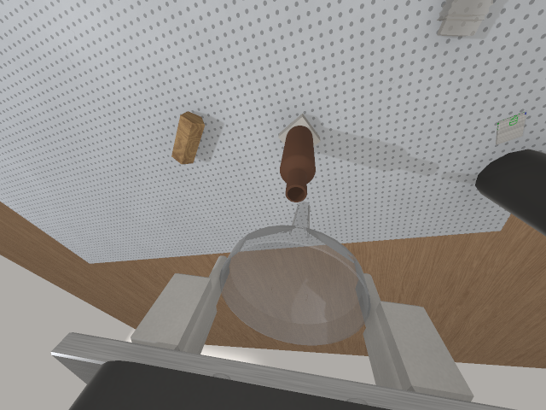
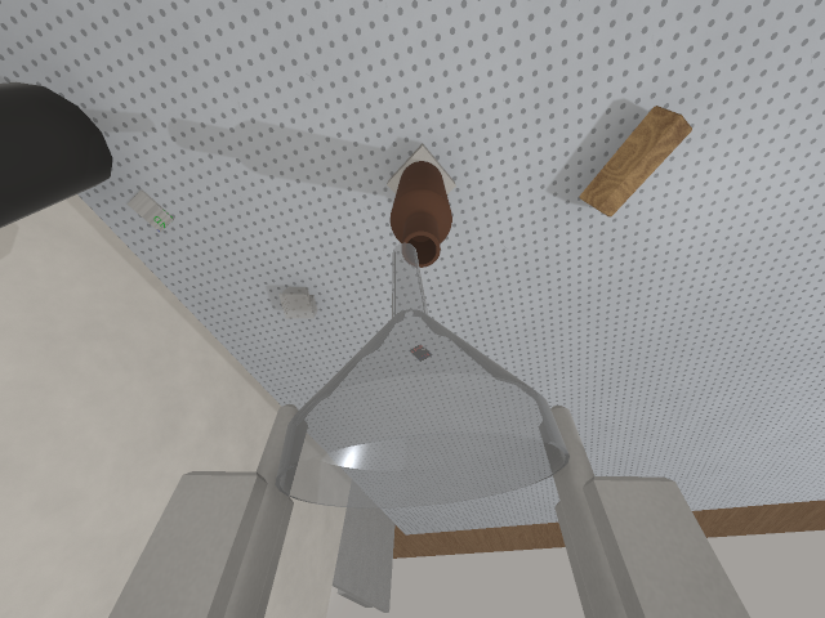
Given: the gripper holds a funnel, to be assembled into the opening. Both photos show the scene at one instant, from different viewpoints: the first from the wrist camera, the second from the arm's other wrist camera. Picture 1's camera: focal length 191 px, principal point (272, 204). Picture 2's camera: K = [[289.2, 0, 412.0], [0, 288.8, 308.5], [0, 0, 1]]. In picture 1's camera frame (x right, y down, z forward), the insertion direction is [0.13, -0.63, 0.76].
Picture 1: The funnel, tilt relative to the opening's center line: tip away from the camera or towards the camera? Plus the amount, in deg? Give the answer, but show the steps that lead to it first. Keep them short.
If it were straight, the funnel would be seen about 40° from end-on
It's seen about 28° from end-on
Its rear end leans 40 - 28 = 12° towards the camera, so its tip points away from the camera
=> Away, 12°
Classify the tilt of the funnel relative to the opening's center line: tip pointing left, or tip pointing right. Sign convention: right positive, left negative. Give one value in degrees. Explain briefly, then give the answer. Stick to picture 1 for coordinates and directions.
Tip at (303, 206)
50 mm back along its center line: (297, 245)
If it were straight, that would be at (303, 258)
The difference has a component of 6.2 px left
At about 1.66 px/mm, that's 6.2 / 1.66 = 3.7 mm
Its rear end leans asin(3.7 / 50) = 4° that way, so its tip points right
=> 4
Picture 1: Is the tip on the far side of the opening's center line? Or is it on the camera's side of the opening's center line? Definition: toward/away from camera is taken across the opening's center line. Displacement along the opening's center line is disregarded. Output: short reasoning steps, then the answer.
Picture 1: tip at (303, 206), opening at (296, 194)
Picture 2: tip at (404, 252), opening at (420, 250)
Let g be the gap along the axis, d the offset away from picture 1's camera, and s the offset to the right in picture 1
s ≈ 6.6 mm
In picture 1 it looks 10.0 mm out along the axis: 0.59 g + 0.81 d - 0.03 s = 10.0
In picture 2 it looks 1.1 mm out along the axis: 0.42 g - 0.91 d + 0.08 s = 1.1
Solving: g = 11.1 mm, d = 4.5 mm
=> Far side
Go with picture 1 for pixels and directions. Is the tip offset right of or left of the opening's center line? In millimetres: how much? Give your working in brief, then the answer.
Tip at (303, 206), opening at (296, 194)
Gap along the axis ≈ 11.2 mm
Pushed straight in, it lands at (303, 198)
Its miss has a component of 7.8 px right
Scale that way ≈ 1.17 px/mm
Offset = 7.8 / 1.17 = 6.7 mm
=> Right, 6.7 mm
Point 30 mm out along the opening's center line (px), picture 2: (420, 283)
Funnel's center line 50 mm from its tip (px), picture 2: (412, 348)
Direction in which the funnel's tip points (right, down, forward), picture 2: [-0.07, -0.74, 0.67]
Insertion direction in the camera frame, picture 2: [0.03, -0.59, 0.81]
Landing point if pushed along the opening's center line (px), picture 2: (405, 242)
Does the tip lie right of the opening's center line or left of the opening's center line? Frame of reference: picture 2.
Left
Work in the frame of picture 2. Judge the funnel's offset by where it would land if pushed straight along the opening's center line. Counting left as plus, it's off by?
7.3 mm
